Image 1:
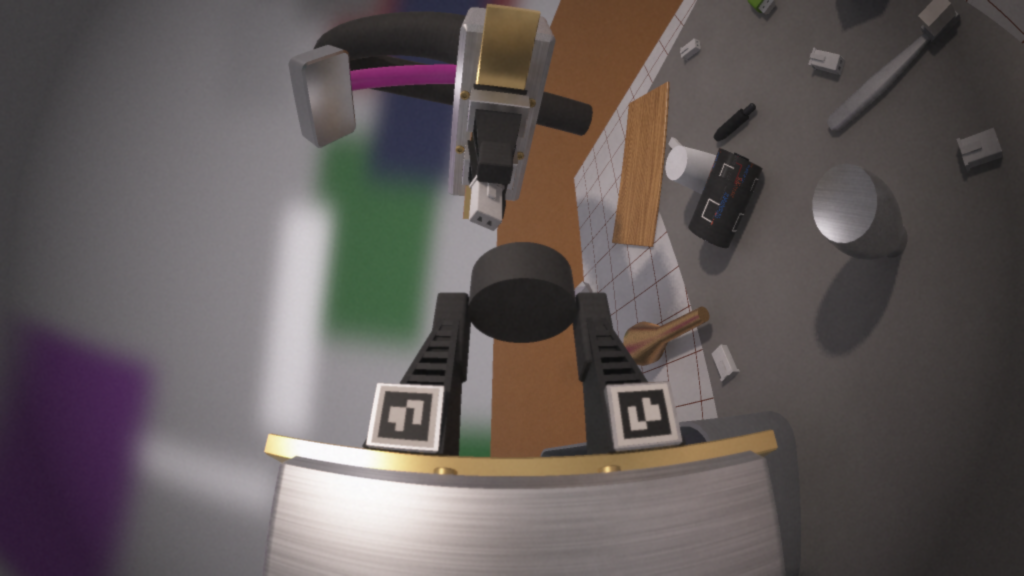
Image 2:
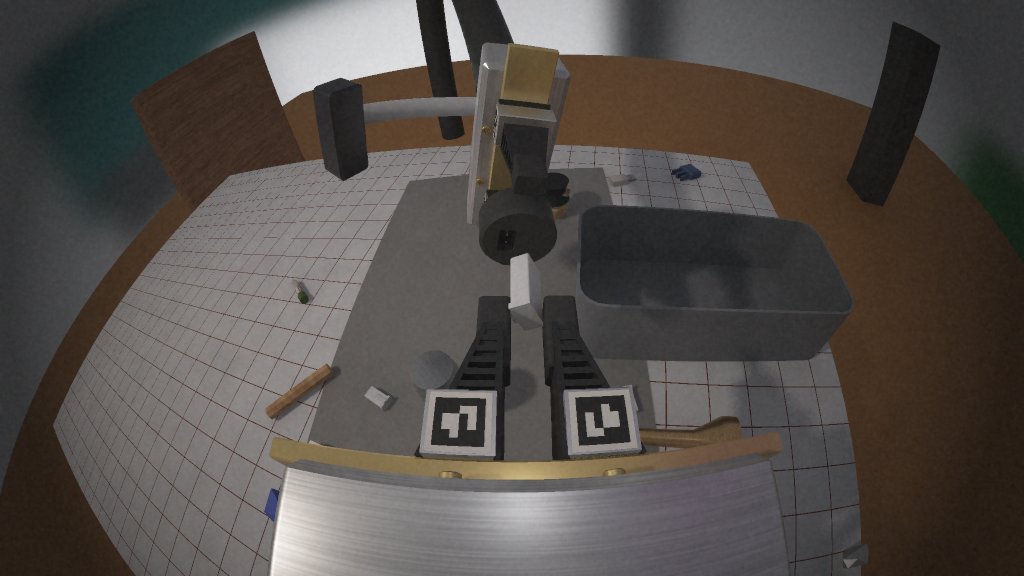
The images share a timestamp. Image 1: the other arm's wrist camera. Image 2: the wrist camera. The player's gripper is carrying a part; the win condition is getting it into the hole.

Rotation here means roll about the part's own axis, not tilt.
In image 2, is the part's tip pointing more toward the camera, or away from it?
Away
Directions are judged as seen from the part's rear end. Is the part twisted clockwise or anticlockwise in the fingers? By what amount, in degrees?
24° anticlockwise
